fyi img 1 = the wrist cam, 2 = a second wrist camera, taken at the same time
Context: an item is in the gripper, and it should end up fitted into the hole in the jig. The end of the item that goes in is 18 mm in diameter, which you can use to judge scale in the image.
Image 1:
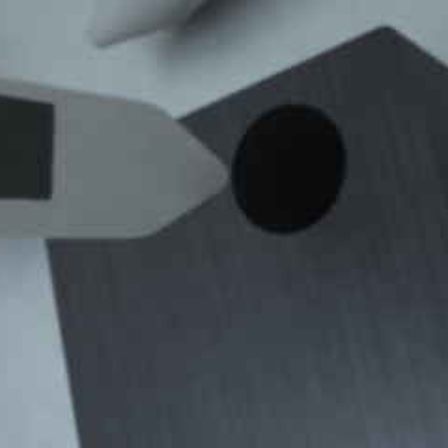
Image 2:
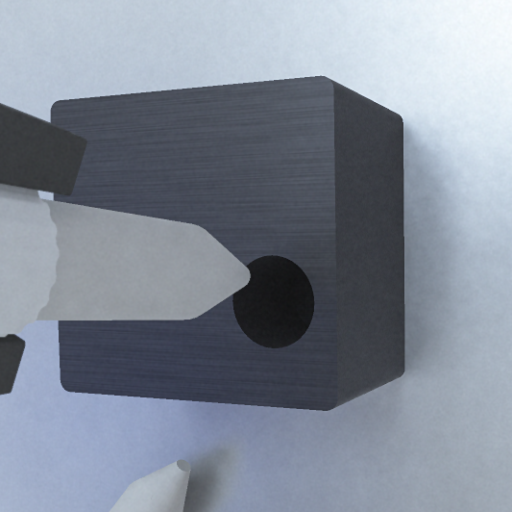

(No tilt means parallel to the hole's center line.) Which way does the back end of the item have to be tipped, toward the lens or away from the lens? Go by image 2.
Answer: Toward the lens
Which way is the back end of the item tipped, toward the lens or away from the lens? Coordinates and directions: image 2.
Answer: Away from the lens
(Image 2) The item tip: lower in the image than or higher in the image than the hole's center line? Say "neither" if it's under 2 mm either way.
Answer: higher
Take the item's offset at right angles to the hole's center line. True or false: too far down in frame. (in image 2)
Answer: False
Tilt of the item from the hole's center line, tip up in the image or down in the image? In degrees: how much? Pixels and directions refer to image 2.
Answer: down, 5.3°
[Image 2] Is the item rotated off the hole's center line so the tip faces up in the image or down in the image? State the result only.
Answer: down
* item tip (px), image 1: (215, 175)
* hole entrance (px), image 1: (287, 168)
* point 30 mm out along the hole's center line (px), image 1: (159, 126)
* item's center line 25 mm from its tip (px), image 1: (83, 165)
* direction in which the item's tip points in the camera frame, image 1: [0.41, 0.03, 0.91]
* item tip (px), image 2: (241, 276)
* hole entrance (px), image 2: (272, 302)
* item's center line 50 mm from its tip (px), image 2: (13, 257)
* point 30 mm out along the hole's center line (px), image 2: (185, 313)
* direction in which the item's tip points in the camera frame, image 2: [0.41, 0.03, 0.91]
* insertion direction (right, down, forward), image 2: [0.32, -0.06, 0.95]
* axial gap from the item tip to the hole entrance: 10.5 mm
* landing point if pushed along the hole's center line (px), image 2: (268, 274)
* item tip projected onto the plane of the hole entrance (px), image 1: (256, 187)
